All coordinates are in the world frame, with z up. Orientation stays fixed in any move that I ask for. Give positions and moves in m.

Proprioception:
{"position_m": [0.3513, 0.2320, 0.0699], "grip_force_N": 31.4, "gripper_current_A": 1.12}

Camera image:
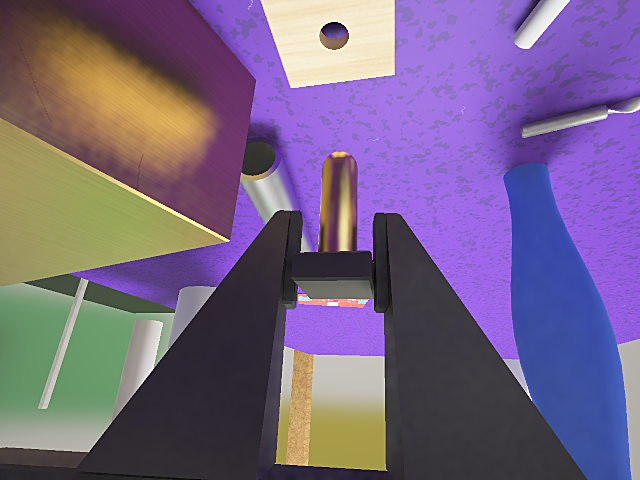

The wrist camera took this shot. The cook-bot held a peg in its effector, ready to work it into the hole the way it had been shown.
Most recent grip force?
31.4 N

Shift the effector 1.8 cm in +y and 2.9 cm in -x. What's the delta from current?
[-0.0290, 0.0180, 0.0000]
